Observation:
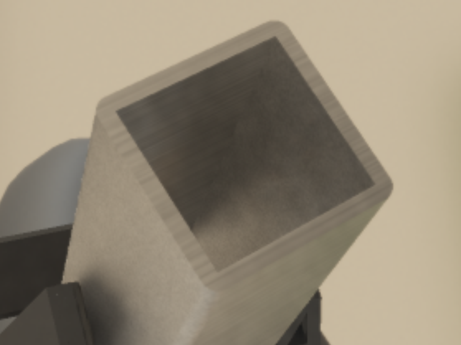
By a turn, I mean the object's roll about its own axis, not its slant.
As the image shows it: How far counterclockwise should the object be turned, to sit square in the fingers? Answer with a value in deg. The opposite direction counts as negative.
-17
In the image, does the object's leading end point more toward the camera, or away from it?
Toward
